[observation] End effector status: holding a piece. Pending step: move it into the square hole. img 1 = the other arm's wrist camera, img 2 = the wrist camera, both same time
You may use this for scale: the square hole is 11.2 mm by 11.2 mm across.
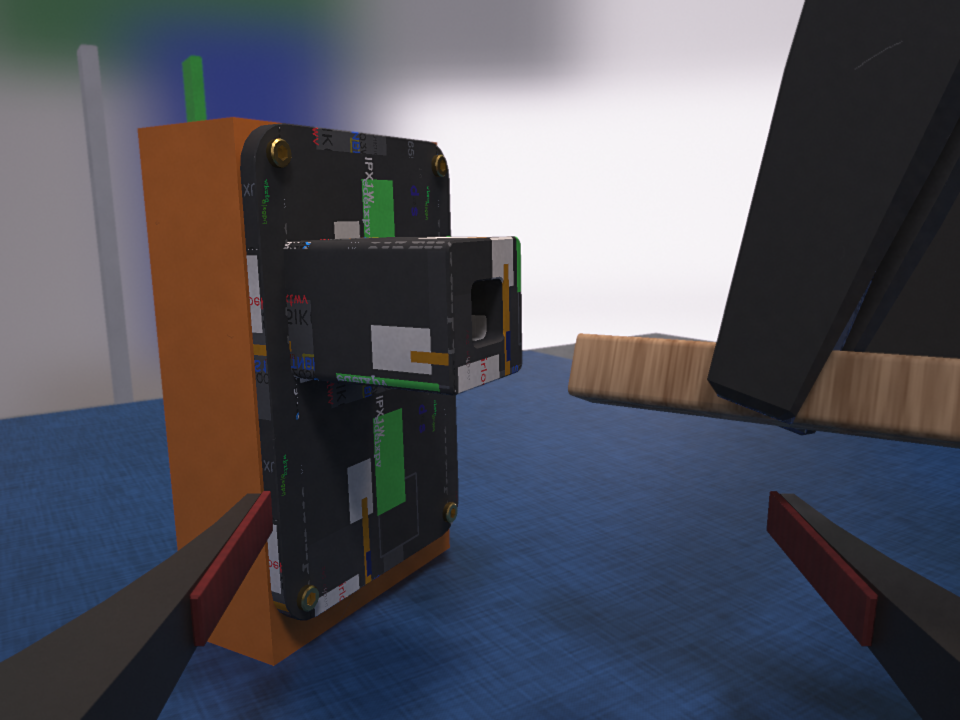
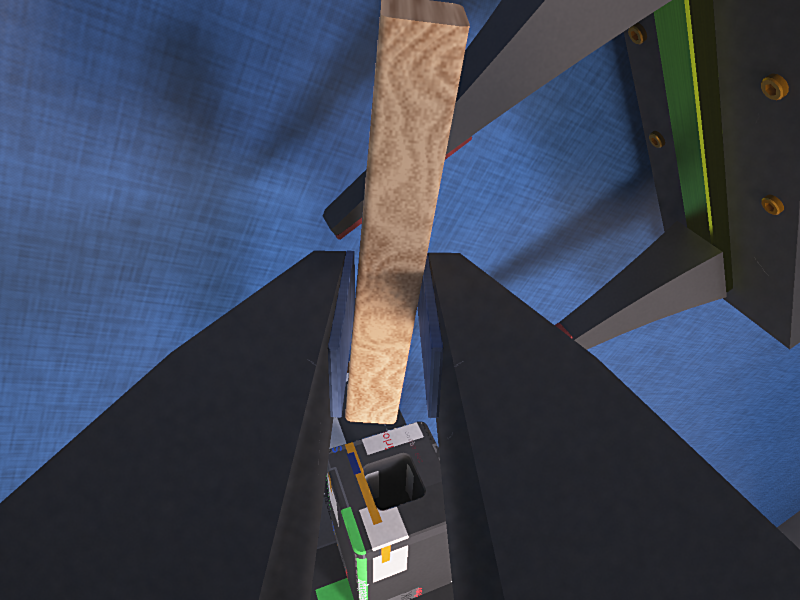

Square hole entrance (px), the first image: (488, 311)
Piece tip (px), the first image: (586, 368)
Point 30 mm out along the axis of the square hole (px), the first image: (654, 319)
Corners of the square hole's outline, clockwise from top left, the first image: (471, 282), (503, 277), (504, 338), (473, 348)
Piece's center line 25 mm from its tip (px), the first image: (734, 383)
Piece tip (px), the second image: (371, 402)
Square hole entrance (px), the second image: (393, 480)
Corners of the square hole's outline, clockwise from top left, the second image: (361, 467), (407, 452), (426, 494), (378, 511)
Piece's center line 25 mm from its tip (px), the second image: (383, 314)
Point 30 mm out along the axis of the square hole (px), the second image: (396, 396)
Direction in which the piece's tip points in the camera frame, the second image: [-0.12, 0.75, 0.65]
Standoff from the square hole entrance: 17.7 mm
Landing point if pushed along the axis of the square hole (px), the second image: (372, 449)
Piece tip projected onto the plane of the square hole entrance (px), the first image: (495, 361)
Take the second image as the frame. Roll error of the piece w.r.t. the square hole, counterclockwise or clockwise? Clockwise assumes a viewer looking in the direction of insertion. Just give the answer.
Clockwise
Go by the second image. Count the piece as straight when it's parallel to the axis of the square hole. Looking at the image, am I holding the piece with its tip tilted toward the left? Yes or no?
Yes
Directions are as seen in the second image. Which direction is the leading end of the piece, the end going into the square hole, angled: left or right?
left
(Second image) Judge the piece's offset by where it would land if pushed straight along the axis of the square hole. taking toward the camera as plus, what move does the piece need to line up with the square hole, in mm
+7.9 mm
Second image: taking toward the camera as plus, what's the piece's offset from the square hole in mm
-7.9 mm
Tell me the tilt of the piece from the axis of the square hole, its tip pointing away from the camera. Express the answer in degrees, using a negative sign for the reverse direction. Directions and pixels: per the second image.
-2
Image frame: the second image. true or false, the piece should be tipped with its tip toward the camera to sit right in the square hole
false
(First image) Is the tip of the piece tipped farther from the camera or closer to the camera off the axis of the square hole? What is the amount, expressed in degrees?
6° farther
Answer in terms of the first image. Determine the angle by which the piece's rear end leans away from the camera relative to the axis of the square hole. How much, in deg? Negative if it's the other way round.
-6
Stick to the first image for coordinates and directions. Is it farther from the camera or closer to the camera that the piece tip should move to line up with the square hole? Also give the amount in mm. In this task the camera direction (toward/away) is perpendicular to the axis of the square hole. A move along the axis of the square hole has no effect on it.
3.4 mm closer
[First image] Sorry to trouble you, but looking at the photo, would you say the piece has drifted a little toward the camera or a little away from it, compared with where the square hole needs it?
away
